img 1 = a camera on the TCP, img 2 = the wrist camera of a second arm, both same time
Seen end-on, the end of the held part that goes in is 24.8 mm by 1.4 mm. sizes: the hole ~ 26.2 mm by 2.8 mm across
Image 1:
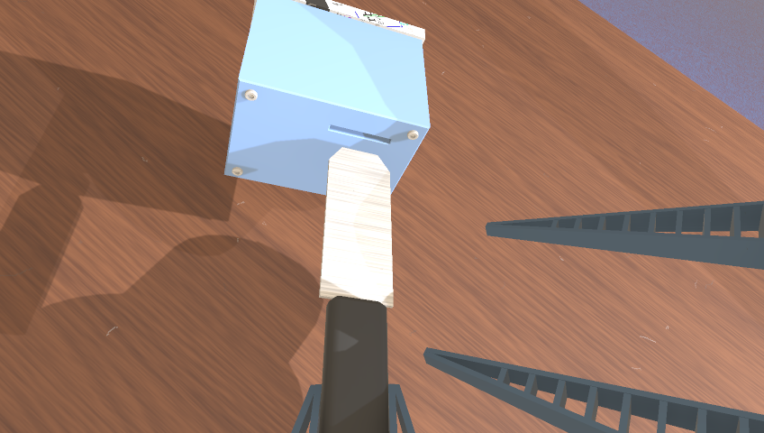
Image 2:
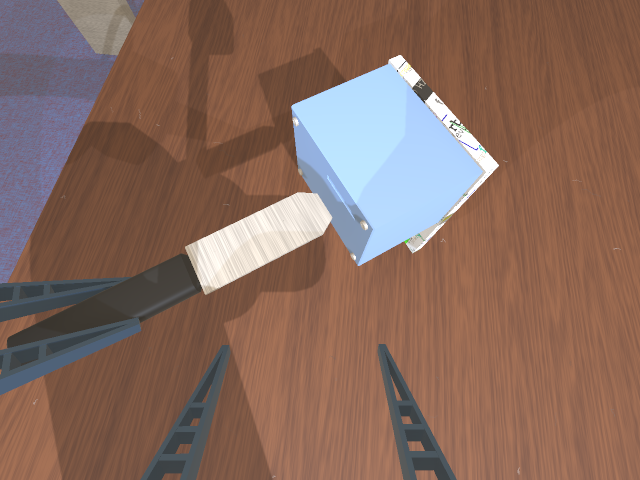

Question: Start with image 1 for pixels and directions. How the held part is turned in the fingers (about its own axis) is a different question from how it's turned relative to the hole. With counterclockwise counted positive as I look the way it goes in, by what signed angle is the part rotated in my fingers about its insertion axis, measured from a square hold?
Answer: -18.4°

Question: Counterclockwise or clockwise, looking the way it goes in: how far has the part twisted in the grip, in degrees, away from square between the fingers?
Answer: clockwise, 18.4 degrees

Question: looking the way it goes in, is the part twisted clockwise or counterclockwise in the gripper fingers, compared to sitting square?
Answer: clockwise
